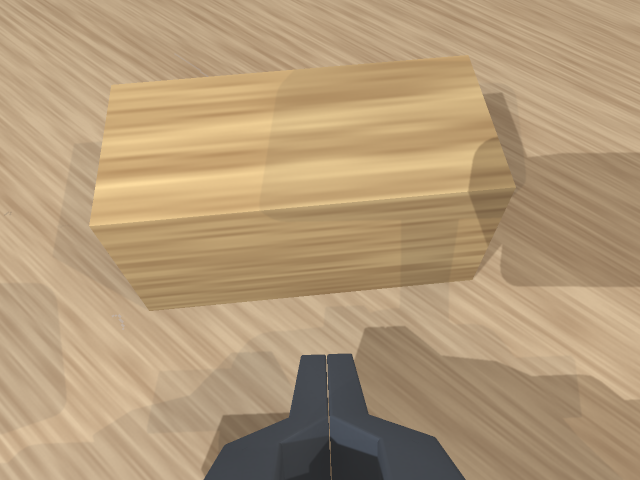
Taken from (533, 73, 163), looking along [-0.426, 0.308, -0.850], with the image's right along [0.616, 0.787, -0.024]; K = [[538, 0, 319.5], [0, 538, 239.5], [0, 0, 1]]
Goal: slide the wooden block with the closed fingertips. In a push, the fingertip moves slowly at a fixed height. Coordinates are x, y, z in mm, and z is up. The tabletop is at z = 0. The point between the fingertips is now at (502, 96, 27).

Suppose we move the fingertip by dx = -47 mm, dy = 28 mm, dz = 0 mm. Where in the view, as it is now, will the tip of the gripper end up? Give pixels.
(303, 214)

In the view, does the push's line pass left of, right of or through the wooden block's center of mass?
Through it

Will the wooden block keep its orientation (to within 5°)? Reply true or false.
true
